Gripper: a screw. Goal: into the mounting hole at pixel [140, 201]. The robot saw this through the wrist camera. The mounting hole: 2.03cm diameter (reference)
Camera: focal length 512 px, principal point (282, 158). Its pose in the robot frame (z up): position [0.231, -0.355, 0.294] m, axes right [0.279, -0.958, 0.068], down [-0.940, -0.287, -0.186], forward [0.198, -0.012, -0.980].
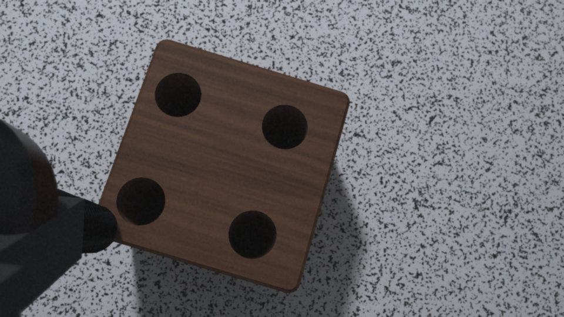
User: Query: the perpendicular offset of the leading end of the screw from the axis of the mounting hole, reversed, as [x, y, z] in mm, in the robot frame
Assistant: [16.2, -13.6, 0.0]
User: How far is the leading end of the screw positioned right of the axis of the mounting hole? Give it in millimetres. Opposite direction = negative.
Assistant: -18
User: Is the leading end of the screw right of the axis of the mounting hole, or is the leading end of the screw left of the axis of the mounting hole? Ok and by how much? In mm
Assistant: 18 mm left
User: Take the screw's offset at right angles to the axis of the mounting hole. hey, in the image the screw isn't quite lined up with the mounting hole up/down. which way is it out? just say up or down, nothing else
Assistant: down
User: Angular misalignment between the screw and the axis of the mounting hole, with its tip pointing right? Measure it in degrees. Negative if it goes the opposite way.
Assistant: -2.0
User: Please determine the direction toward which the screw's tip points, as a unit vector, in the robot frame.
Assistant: [0.00, 0.03, -1.00]
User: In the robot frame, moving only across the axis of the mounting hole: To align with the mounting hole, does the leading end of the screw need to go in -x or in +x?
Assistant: +x
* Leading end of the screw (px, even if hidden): (93, 228)
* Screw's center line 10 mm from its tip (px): (87, 227)
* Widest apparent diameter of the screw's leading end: 46 px
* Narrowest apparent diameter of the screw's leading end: 43 px
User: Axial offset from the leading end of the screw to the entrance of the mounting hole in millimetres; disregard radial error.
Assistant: Can't tell exactly when looking along the axis: about 0 to 10 mm. A look from the side would settle it.
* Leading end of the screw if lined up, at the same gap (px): (139, 200)
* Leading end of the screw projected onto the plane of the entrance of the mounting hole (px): (96, 229)
